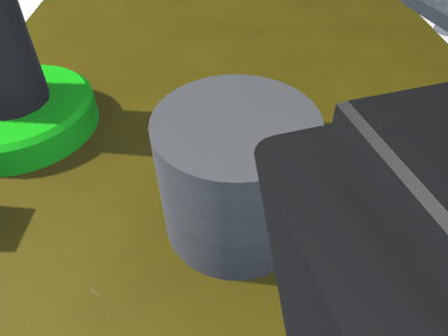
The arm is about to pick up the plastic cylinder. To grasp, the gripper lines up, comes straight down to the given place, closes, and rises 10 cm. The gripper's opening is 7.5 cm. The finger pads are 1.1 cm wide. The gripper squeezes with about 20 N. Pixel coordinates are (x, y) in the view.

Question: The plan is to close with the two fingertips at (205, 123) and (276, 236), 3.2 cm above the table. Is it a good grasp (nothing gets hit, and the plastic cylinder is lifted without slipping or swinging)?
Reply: Yes
